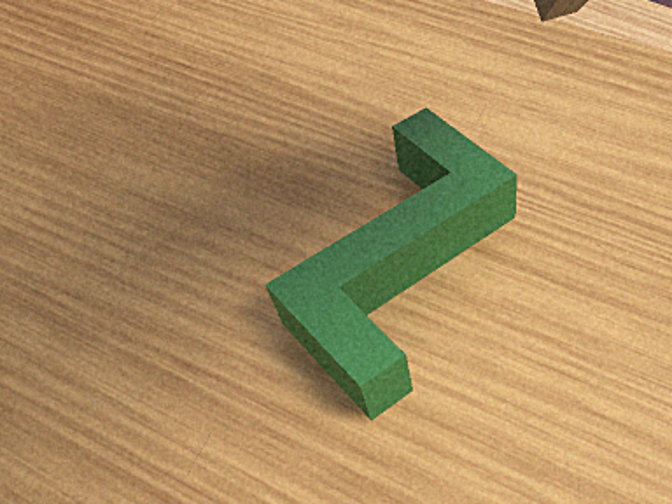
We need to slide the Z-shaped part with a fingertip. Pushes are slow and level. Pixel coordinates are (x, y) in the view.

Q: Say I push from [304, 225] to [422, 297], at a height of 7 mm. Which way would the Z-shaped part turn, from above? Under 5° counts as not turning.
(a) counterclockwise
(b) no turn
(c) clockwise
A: a
